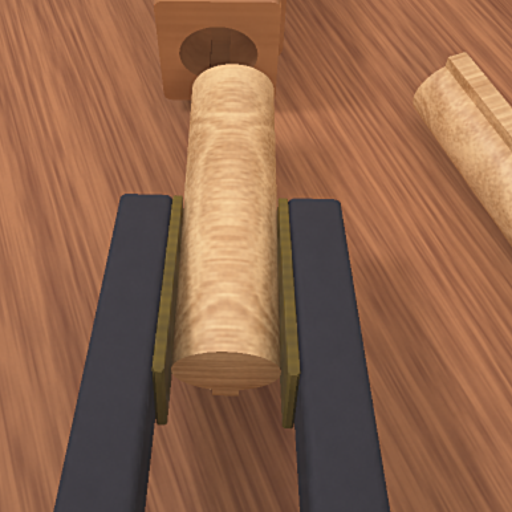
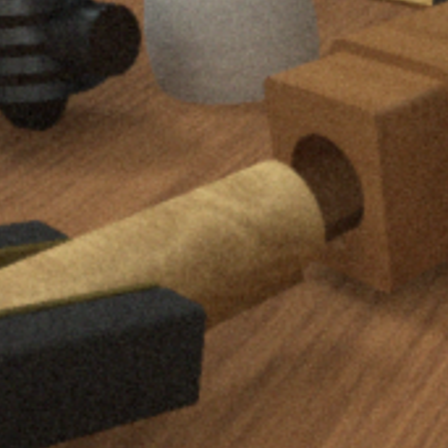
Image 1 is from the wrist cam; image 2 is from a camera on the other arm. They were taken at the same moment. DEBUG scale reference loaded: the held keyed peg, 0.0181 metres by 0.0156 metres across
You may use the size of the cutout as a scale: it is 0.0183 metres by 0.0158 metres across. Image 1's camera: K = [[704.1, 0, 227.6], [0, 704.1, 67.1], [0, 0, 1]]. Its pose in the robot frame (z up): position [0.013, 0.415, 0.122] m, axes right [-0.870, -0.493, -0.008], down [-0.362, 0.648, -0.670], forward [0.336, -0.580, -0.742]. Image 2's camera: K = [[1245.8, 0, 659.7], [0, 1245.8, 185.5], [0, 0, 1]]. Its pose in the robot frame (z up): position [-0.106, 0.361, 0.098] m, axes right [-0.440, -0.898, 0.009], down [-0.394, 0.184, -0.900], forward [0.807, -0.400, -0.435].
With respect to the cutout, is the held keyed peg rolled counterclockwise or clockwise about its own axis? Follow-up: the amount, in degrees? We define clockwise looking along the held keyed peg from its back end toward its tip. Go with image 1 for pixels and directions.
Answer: 1 deg clockwise

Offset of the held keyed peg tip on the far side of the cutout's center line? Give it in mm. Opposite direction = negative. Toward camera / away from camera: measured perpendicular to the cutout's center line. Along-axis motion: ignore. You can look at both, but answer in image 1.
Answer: -0.4
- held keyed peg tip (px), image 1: (233, 91)
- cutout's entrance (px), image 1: (218, 54)
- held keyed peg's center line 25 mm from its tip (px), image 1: (230, 206)
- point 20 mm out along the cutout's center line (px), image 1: (214, 135)
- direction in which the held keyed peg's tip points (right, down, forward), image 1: [0.02, -0.74, 0.67]
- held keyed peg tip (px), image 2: (286, 213)
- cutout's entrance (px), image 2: (327, 184)
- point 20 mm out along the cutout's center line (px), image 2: (211, 236)
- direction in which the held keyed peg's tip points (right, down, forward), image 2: [0.58, -0.35, 0.73]
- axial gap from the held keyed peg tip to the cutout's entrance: 9.9 mm
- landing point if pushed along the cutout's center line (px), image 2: (341, 188)
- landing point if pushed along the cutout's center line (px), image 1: (234, 54)
